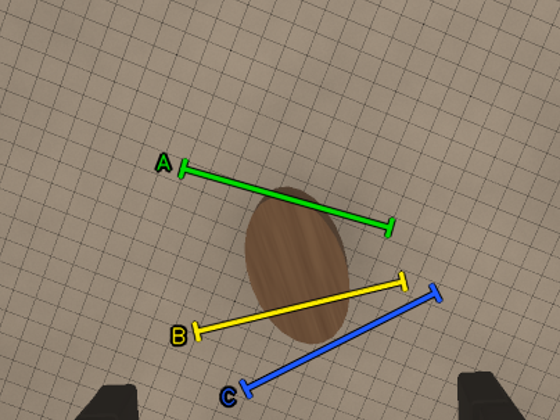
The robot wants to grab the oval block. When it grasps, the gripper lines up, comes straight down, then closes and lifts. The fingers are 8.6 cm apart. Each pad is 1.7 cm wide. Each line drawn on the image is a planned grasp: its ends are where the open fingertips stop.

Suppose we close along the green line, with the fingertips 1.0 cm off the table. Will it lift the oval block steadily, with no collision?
No
